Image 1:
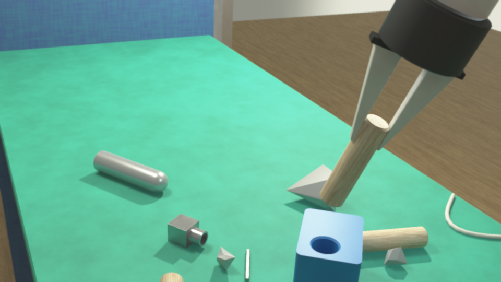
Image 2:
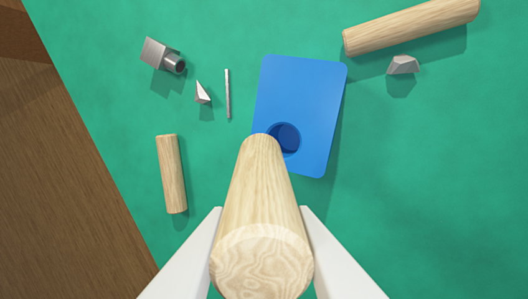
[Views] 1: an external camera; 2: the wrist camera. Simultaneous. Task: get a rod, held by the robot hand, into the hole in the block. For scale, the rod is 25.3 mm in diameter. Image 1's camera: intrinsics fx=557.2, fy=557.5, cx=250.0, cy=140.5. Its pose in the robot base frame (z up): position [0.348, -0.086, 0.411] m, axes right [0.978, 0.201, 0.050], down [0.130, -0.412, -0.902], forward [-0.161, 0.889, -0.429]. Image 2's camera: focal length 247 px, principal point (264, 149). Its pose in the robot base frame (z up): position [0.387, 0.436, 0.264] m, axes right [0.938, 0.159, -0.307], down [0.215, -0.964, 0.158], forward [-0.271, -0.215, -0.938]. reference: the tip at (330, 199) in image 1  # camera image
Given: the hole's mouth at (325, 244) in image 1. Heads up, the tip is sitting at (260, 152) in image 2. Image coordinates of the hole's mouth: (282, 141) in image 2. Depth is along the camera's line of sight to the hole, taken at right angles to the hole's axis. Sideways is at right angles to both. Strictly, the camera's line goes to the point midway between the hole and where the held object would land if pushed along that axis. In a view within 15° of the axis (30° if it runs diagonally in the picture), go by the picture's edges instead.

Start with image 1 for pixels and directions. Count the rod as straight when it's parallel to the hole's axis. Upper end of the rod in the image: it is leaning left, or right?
right
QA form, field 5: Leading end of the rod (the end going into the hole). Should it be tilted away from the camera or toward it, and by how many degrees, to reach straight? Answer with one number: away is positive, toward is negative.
-4°
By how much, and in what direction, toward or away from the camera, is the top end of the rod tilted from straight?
4° toward the camera
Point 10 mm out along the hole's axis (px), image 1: (326, 237)
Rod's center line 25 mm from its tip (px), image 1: (341, 181)
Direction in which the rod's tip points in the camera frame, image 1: [-0.36, 0.78, 0.51]
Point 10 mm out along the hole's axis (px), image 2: (279, 143)
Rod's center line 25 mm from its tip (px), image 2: (260, 166)
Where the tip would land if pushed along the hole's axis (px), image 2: (281, 141)
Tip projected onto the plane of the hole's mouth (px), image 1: (324, 244)
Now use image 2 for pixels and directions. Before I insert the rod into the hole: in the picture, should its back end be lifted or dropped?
Lifted
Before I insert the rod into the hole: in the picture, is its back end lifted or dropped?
Dropped
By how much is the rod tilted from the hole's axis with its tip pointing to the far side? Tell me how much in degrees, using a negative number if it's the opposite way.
13
